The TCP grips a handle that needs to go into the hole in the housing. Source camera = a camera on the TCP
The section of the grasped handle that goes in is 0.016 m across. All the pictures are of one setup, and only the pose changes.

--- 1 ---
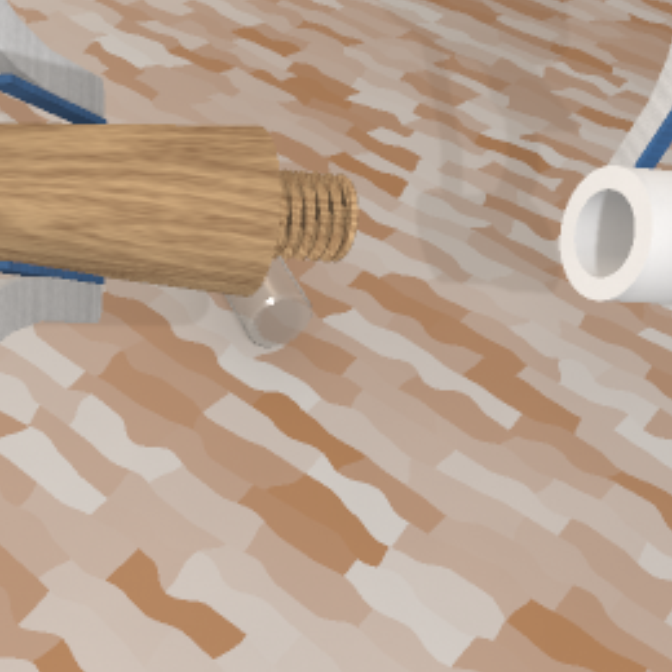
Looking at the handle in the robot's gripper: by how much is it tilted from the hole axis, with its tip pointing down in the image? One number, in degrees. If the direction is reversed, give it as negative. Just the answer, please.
0
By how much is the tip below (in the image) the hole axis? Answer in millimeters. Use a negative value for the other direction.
0.6
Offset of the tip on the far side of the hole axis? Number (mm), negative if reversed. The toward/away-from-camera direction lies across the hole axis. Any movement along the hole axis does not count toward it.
3.8
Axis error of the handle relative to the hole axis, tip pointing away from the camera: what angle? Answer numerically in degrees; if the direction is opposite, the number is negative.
0
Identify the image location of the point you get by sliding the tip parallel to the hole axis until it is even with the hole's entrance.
(589, 235)

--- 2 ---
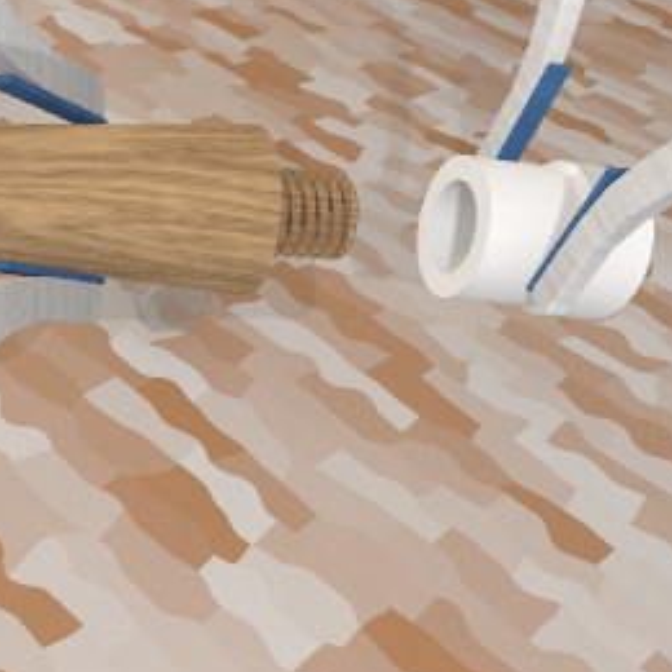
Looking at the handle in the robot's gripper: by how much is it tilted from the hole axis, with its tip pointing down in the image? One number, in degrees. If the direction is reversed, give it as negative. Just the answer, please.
-3
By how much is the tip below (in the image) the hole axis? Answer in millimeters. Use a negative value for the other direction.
0.6
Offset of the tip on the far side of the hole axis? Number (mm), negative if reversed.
2.7
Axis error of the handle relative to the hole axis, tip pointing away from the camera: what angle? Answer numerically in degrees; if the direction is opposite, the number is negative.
2
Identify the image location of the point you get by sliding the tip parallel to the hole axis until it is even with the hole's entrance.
(443, 229)

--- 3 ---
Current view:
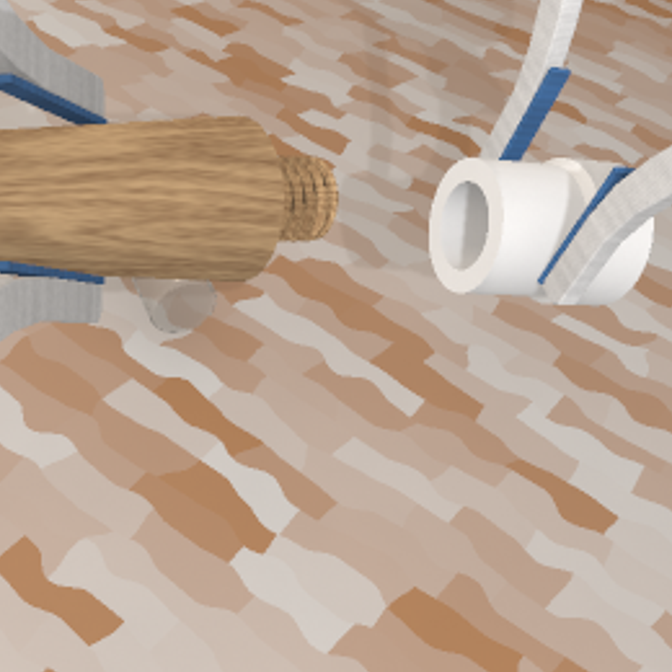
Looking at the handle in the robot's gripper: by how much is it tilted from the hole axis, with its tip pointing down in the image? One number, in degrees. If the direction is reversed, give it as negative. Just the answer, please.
-4
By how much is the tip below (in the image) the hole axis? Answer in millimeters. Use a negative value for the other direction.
-3.1
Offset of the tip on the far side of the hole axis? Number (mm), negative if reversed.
5.8
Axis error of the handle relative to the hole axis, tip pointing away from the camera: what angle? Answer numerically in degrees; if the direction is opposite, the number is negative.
13
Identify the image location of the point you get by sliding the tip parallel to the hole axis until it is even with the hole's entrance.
(449, 208)

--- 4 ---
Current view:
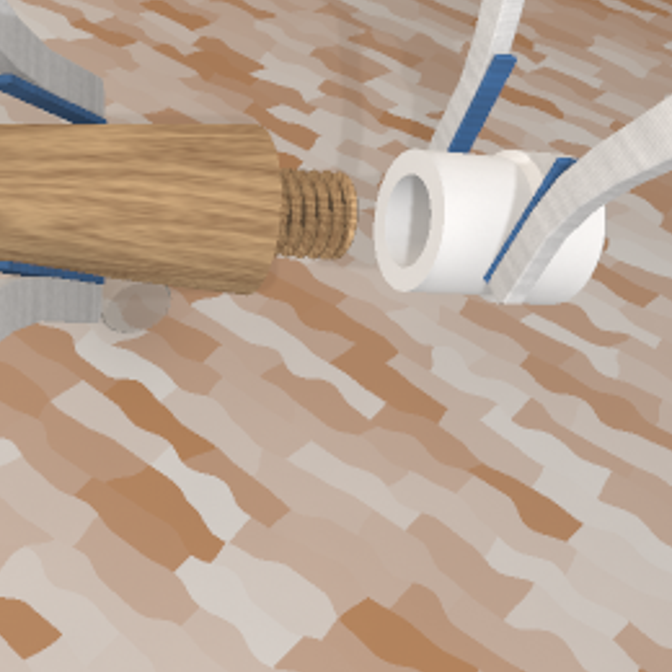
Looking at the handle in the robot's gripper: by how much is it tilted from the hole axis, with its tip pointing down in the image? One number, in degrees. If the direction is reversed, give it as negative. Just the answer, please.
0
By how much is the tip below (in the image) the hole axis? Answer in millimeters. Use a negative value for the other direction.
0.0
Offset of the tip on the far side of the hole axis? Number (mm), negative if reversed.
0.0
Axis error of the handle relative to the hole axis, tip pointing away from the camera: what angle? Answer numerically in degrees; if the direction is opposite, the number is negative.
0
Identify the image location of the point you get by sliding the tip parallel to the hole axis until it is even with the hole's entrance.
(406, 220)
